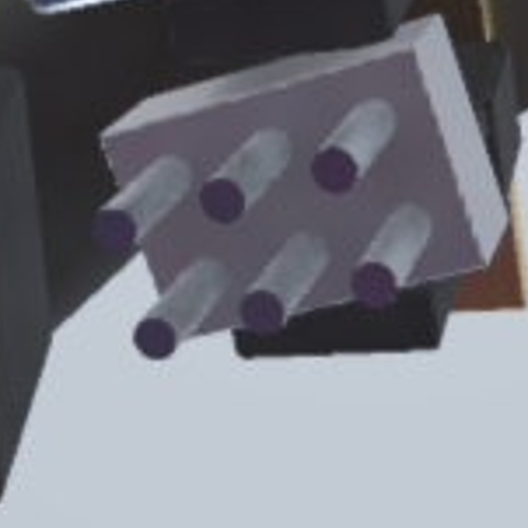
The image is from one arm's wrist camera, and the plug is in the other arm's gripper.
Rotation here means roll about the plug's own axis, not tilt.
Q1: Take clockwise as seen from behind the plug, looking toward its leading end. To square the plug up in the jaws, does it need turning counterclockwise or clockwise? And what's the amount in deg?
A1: counterclockwise, 12°
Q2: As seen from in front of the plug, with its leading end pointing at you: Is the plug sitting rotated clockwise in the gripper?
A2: no
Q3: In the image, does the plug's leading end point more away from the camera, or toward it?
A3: toward
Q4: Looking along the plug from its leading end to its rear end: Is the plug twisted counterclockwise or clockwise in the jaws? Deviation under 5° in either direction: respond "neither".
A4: counterclockwise
